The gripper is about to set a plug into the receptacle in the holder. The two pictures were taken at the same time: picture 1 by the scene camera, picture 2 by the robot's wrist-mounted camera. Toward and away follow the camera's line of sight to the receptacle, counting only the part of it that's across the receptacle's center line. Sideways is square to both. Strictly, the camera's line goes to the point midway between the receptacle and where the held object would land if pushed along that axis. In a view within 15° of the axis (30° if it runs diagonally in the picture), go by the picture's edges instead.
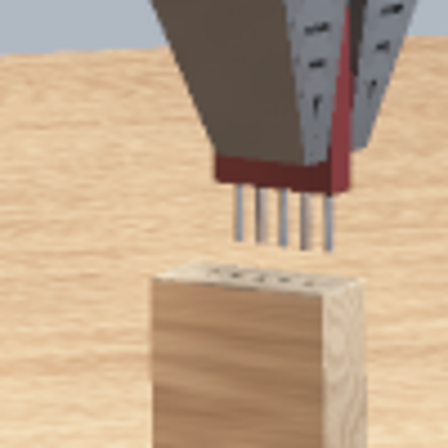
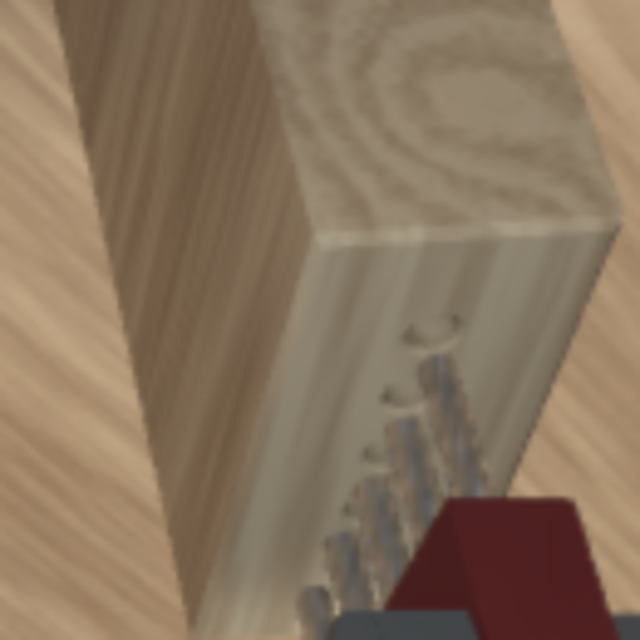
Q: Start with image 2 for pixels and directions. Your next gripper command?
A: Roll the plug 6 degrees anticlockwise, as seen from its back end. Move the plug 1.0 mm to the right and 3.3 mm further from the camera. Then slide it straight in.
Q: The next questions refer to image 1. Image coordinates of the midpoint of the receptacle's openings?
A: [257, 277]
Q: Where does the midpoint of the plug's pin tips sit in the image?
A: [283, 246]
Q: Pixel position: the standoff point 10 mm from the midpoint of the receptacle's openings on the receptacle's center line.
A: [255, 200]
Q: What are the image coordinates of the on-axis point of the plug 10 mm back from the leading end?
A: [282, 169]
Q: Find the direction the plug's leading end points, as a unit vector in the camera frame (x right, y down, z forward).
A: [0.02, 0.97, 0.22]
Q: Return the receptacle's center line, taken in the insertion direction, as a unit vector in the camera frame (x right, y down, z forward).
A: [0.01, 0.97, 0.22]
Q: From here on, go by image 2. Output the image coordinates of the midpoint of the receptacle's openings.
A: [390, 453]
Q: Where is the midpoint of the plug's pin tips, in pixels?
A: [370, 487]
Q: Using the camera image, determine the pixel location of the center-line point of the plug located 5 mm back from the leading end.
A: [398, 589]
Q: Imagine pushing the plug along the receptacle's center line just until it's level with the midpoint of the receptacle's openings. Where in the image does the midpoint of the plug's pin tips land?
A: [350, 412]
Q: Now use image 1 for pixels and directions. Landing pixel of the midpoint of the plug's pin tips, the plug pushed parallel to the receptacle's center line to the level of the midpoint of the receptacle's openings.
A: [284, 276]
